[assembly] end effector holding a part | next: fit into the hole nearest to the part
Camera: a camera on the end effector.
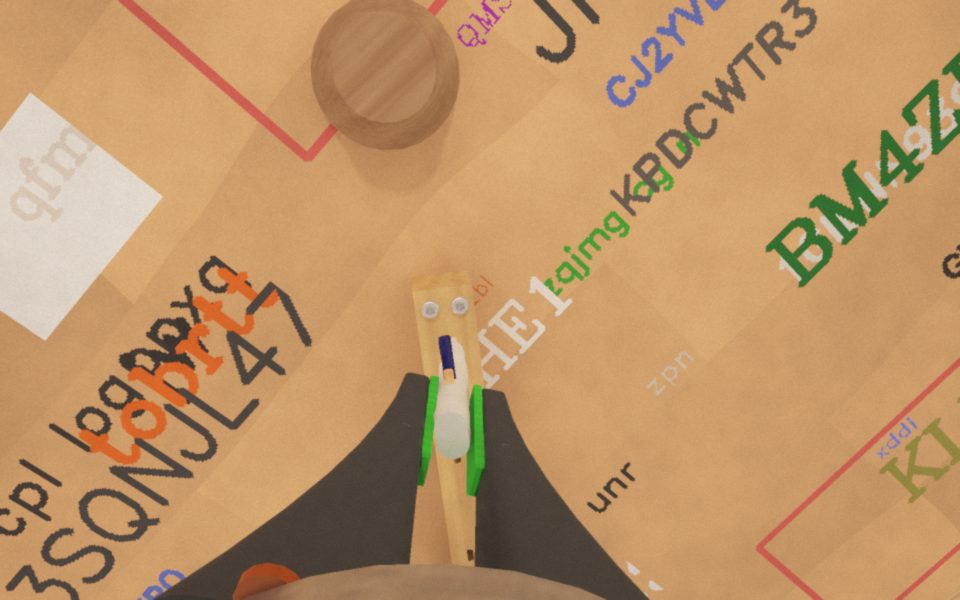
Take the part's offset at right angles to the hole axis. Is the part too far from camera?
No
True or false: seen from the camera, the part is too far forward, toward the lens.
True
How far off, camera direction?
2.2 mm too close to the camera.
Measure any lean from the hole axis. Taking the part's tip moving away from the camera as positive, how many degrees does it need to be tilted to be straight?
-5.7°
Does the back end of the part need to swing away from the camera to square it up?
Yes
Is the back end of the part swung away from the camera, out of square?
No
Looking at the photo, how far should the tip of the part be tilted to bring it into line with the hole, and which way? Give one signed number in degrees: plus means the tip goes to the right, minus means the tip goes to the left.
-4.1°
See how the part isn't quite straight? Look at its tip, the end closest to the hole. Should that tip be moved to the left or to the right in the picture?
Left
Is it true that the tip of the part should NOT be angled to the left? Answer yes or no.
no
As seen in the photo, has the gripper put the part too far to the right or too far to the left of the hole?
It has put it too far to the right.
